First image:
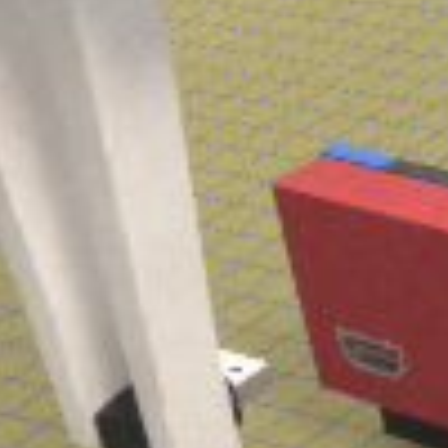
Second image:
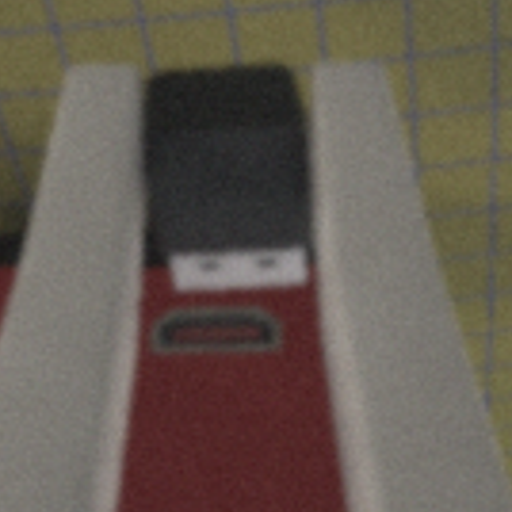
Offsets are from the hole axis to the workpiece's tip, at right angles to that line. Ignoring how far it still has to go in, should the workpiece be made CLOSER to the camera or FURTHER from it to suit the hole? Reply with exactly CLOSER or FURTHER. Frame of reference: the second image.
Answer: FURTHER
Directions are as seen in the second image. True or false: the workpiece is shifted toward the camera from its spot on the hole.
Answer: True
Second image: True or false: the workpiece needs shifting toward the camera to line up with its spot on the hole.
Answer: False
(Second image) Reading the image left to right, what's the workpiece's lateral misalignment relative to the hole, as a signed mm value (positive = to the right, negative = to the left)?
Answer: +3.3 mm
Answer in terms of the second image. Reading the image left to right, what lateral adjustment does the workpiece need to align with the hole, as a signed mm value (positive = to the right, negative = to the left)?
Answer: -3.3 mm
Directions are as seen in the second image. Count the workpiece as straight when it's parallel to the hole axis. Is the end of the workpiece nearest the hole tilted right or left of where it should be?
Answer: right
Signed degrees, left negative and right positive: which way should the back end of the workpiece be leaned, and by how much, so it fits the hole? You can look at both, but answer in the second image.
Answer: +3°
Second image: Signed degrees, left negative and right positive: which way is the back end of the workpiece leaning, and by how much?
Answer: -3°
